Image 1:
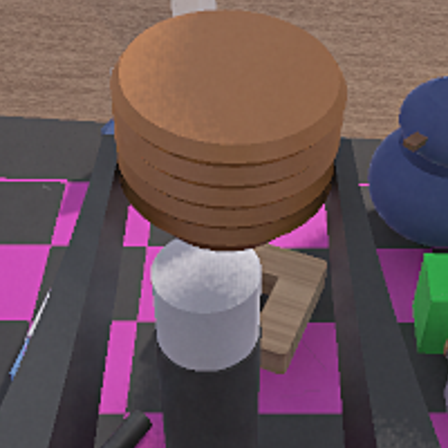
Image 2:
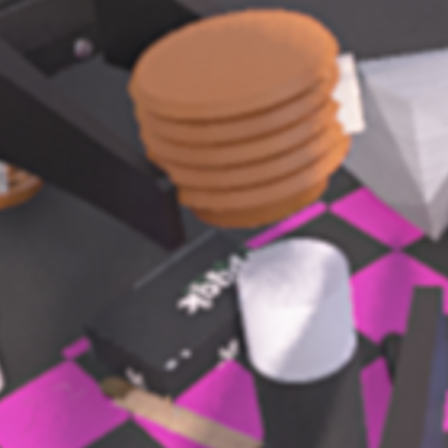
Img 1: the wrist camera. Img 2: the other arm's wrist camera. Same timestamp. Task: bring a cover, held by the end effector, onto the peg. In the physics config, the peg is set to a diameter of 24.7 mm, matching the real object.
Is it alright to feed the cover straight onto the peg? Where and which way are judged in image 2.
Not yet. Tilt the cover's top 3.6 degrees right, pivoting on its bottom. Move the cover 4.9 mm right and 0.7 mm to the far side. Then push it straight on.
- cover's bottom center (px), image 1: [225, 196]
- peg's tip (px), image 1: [206, 270]
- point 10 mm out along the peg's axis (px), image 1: [205, 238]
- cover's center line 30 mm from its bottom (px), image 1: [230, 76]
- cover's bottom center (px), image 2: [257, 186]
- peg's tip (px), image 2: [292, 273]
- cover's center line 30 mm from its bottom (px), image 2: [231, 59]
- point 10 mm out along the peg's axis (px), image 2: [287, 237]
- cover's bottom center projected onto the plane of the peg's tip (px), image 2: [270, 278]
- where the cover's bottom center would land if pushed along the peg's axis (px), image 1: [226, 277]
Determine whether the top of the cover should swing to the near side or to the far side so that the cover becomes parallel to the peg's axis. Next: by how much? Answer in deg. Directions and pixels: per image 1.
far side, 3.7 degrees
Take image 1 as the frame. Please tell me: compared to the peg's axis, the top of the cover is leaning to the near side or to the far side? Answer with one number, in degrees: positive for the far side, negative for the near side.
-3.7
